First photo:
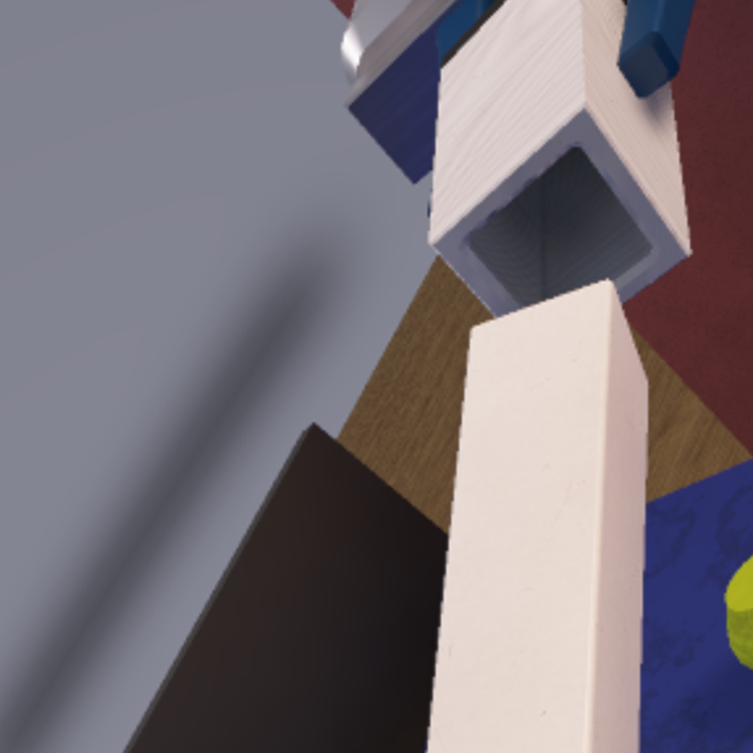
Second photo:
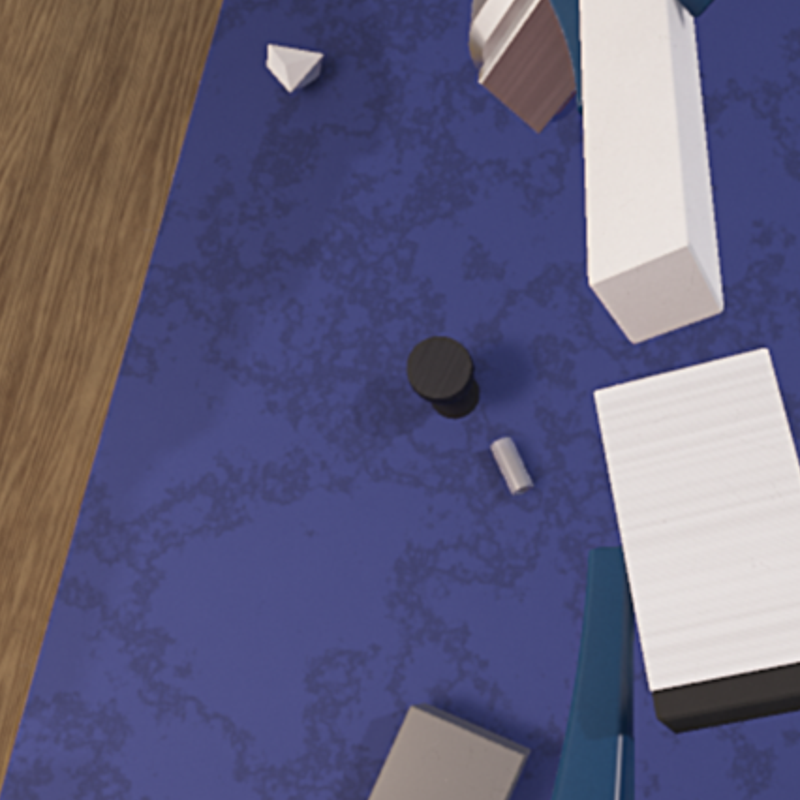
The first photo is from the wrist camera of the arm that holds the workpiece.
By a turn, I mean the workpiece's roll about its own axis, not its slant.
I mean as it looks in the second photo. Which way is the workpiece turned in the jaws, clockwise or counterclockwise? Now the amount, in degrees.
19.7° clockwise
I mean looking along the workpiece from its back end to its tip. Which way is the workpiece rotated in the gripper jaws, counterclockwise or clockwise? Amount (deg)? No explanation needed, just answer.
19.7° counterclockwise
